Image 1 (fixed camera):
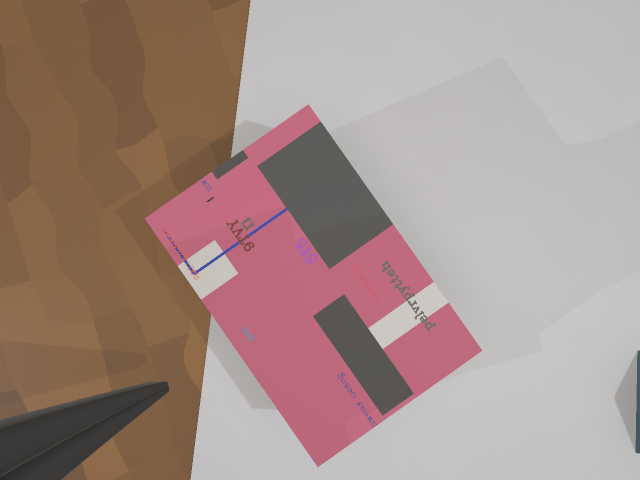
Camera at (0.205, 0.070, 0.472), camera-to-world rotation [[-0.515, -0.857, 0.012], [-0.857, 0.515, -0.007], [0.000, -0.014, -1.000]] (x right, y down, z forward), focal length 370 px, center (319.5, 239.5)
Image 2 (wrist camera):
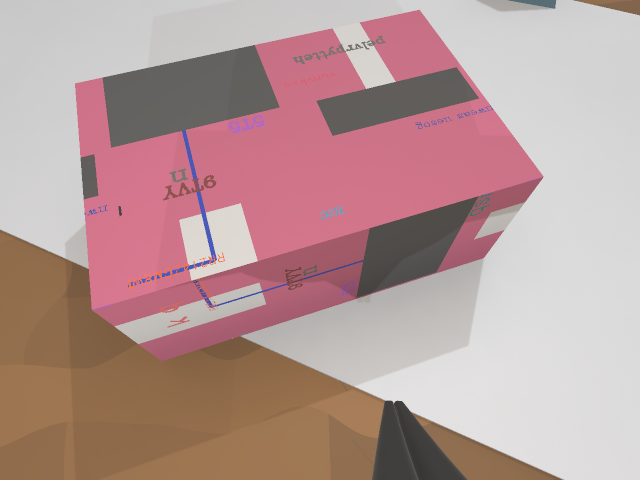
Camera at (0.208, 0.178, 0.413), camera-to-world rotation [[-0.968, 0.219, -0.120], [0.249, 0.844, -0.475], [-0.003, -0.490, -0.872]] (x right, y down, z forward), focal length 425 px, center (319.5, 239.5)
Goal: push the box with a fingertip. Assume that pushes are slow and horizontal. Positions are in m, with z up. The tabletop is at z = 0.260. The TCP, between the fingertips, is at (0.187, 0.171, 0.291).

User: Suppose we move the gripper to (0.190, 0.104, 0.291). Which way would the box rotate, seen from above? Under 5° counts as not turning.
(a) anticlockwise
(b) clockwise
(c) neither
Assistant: c

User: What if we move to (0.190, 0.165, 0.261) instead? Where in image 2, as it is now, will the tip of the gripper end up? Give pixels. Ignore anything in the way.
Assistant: (363, 418)

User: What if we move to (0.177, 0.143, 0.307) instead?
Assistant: (399, 301)

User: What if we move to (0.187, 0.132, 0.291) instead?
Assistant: (350, 292)

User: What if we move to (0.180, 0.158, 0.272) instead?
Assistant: (391, 383)
